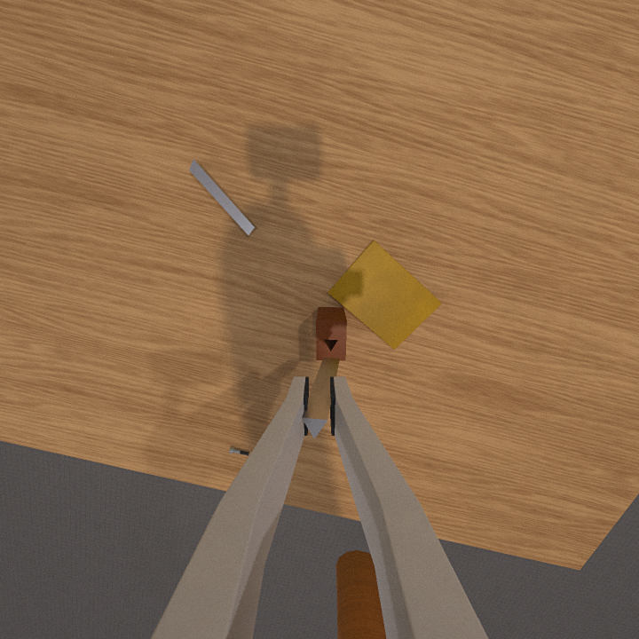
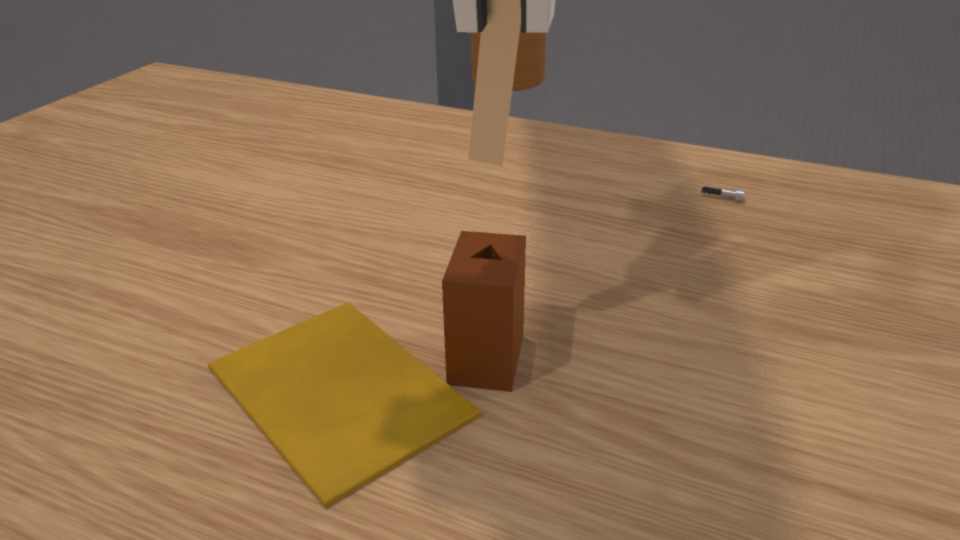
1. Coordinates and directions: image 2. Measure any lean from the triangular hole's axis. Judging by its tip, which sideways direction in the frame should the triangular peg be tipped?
Right

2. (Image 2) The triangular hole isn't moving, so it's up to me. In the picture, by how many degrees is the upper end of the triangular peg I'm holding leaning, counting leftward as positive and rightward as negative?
-6°

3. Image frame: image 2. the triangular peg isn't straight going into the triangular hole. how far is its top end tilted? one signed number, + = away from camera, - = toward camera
-4°

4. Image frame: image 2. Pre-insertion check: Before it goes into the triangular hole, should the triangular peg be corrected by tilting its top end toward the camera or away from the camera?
Its top end should be tilted 4° away from the camera.
